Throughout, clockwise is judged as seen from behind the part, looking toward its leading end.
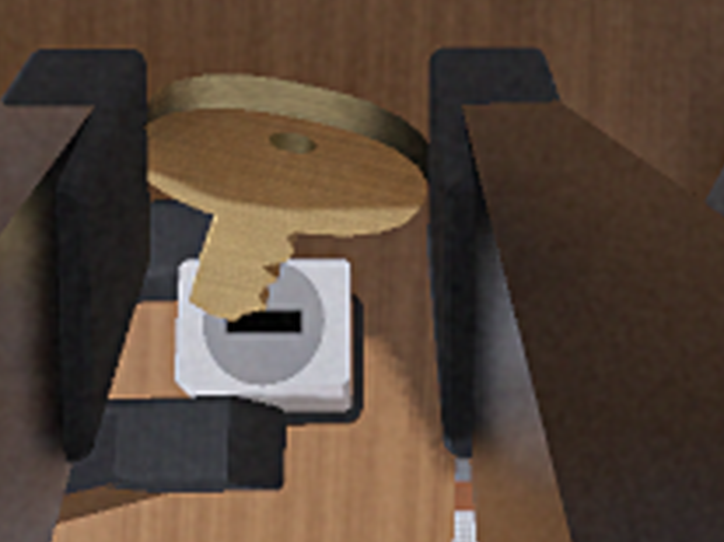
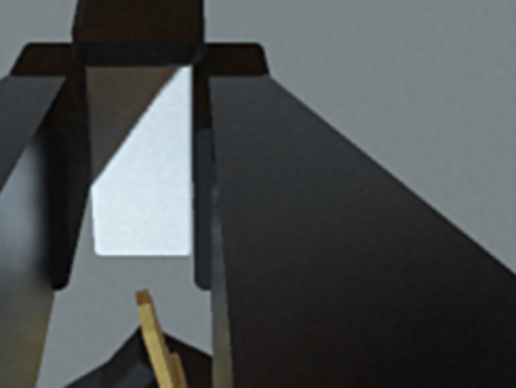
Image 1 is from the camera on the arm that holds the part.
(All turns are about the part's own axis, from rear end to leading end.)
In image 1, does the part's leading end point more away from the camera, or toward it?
Away

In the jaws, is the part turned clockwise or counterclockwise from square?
Clockwise
